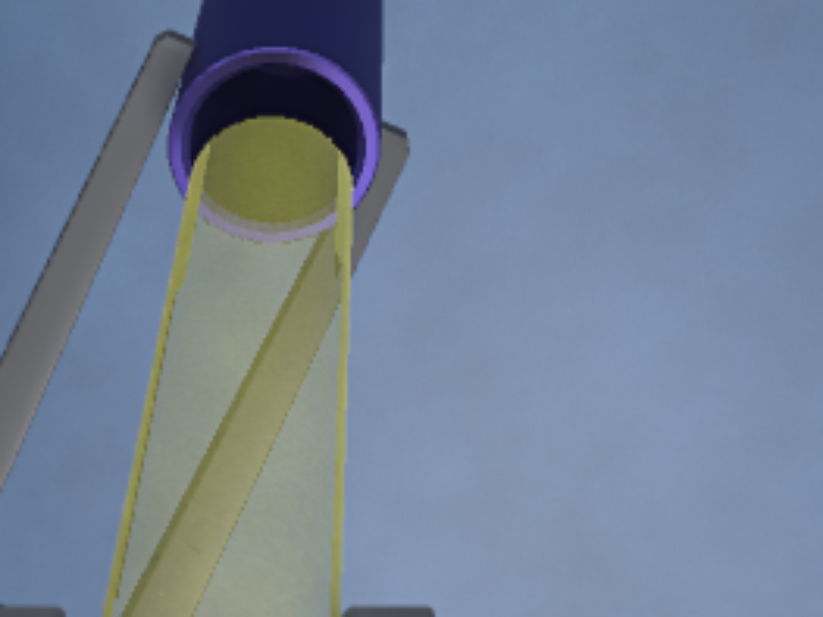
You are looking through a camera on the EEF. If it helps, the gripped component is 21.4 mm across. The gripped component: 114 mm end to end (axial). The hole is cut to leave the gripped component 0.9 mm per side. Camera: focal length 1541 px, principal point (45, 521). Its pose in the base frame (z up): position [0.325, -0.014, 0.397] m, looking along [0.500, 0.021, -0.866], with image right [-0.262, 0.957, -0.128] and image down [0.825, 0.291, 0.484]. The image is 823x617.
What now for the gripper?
It's lined up and straight, so push it straight in.

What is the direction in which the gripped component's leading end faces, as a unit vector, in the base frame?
[-0.19, -0.01, -0.98]

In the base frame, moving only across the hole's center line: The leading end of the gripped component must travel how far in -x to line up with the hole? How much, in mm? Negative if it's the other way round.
0.5

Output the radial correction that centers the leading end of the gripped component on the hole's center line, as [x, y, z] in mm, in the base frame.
[-0.5, -0.5, 0.1]
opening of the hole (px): (272, 150)
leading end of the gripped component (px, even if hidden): (270, 189)
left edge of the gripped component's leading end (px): (197, 181)
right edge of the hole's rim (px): (357, 160)
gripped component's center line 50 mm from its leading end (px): (245, 409)
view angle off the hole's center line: 25.9°
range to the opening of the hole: 21.9 cm
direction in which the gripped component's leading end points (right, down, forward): [0.16, -0.63, 0.76]

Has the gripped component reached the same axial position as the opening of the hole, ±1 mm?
no
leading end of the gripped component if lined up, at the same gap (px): (267, 185)
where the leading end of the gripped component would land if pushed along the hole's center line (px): (275, 154)
